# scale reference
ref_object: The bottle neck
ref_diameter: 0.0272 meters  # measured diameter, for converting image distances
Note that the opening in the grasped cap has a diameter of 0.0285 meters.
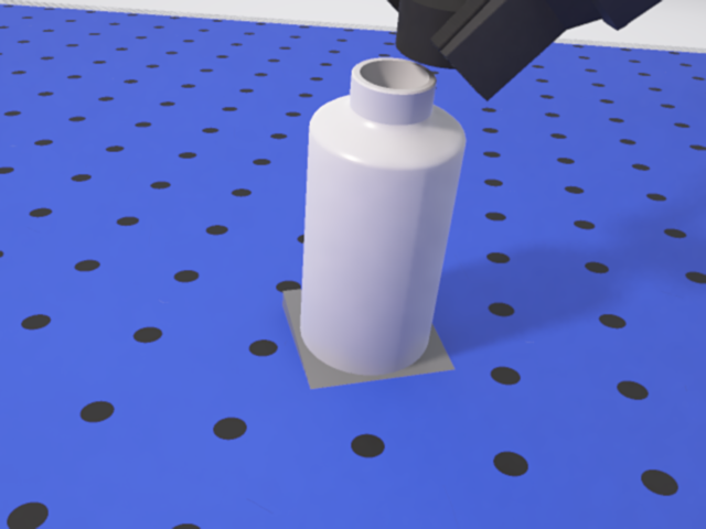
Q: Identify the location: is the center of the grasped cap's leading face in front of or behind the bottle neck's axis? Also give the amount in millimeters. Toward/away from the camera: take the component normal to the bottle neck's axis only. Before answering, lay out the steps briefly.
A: Leading end at (446, 49), bottle neck at (394, 74)
Gap along the axis ≈ 6.9 mm
Pushed straight on, it lands at (443, 69)
Its miss has a component of 10.6 px away from the viewer
Scale that way ≈ 1.24 px/mm
Offset = 10.6 / 1.24 = 8.5 mm
Answer: Behind, 8.5 mm
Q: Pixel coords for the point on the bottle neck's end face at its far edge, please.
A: (397, 58)
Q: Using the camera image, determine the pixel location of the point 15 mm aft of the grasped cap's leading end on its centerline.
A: (453, 2)
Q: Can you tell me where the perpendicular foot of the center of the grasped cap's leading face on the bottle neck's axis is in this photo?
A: (396, 53)
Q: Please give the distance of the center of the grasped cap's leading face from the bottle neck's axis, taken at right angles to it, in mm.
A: 17.6 mm
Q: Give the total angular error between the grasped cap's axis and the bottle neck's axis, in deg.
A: 1°
